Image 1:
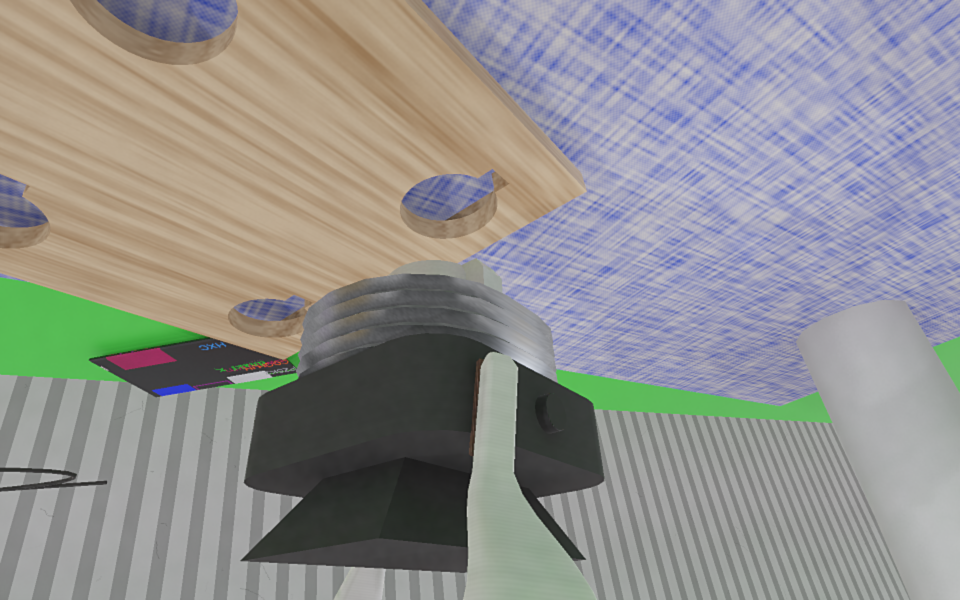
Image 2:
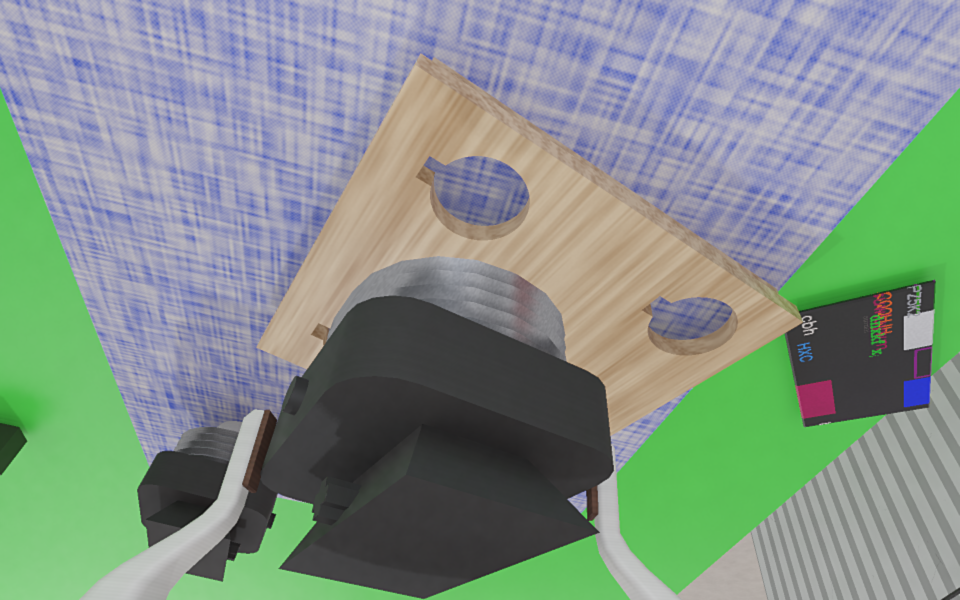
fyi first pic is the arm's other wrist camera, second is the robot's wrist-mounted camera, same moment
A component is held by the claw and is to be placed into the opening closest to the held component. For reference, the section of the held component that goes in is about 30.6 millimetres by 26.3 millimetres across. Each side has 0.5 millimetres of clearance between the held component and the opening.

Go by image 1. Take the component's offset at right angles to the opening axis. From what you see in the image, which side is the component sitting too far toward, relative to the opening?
The left
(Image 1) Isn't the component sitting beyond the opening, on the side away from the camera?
No
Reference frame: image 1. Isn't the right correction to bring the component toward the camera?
No
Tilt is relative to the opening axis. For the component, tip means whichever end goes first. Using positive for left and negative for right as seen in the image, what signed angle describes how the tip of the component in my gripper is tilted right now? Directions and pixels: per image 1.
-5°
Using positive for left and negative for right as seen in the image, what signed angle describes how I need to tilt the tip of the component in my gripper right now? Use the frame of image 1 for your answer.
5°
